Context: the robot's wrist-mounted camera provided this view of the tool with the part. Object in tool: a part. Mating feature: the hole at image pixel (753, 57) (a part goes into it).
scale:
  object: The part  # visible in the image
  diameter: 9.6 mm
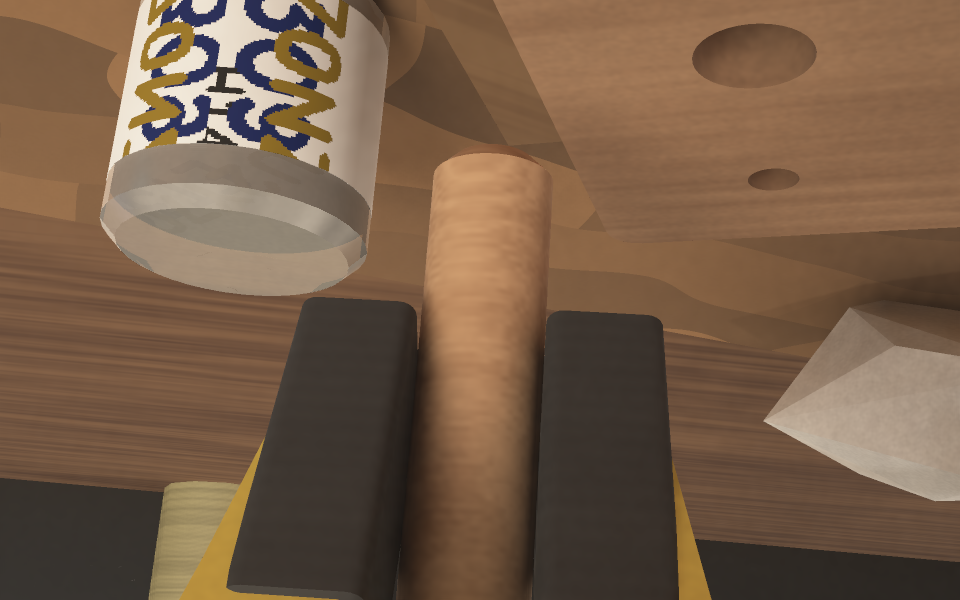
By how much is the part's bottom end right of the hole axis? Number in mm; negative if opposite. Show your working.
Tip at (494, 162), hole at (753, 57)
Gap along the axis ≈ 11.1 mm
Pushed straight in, it lands at (503, 42)
Its miss has a component of 251.1 px left
Scale that way ≈ 12.1 px/mm
Offset = 251.1 / 12.1 = 20.8 mm
=> -20.8

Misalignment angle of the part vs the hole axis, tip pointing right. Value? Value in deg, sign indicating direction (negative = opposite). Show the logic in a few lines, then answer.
Tip at (494, 162)
30 mm back along its center line: (468, 537)
If it were straight, that would be at (468, 537)
The difference has a component of 0.0 px right
At about 13.81 px/mm, that's 0.0 / 13.81 = 0.0 mm
Its back end leans asin(0.0 / 30) = 0° that way
=> 0

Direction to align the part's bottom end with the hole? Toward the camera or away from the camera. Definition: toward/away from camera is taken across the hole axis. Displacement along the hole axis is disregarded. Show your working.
Tip at (494, 162), hole at (753, 57)
Gap along the axis ≈ 11.1 mm
Pushed straight in, it lands at (503, 42)
Its miss has a component of 13.4 px toward the camera
Scale that way ≈ 6.46 px/mm
Offset = 13.4 / 6.46 = 2.1 mm
=> Away

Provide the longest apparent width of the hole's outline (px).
124

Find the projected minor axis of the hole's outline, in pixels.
64

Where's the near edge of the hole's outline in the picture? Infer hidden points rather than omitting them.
(760, 23)

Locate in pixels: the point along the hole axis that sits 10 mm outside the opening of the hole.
(754, 165)

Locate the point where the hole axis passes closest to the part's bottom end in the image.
(755, 178)
